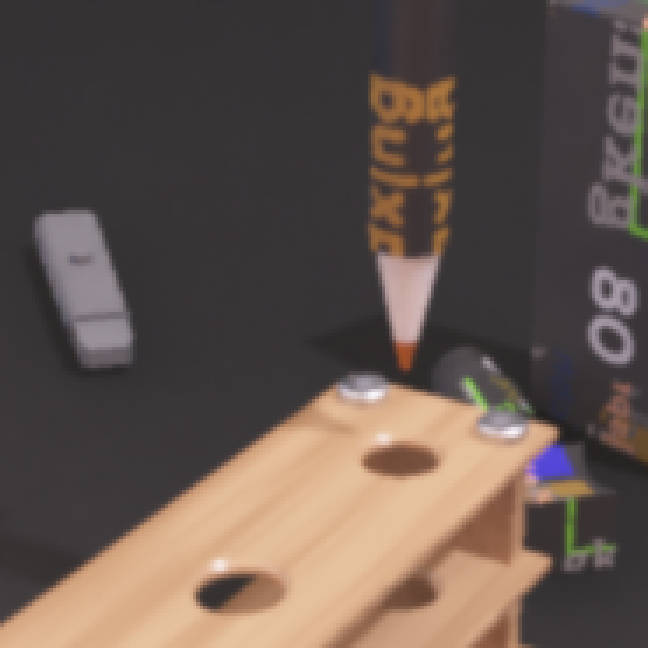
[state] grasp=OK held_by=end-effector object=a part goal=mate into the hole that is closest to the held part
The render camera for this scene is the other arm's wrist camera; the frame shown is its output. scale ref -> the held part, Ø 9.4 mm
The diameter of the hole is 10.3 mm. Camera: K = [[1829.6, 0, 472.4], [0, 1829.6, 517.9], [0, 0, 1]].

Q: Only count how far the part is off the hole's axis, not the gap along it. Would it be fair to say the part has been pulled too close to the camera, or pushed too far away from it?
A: pushed
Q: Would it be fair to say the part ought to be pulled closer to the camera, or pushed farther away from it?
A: pulled
